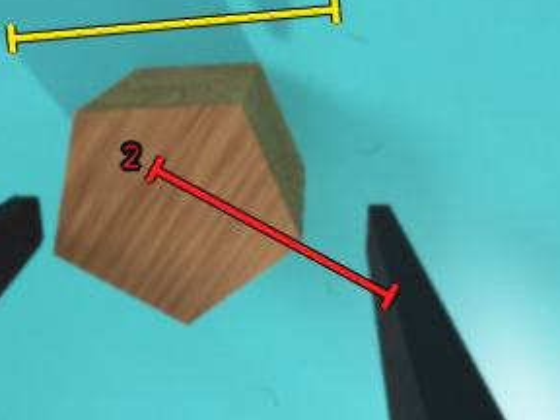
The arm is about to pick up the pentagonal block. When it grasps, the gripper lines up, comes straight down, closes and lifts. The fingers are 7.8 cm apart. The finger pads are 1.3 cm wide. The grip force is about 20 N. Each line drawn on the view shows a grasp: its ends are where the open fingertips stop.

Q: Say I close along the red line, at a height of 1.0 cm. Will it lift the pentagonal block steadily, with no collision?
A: No
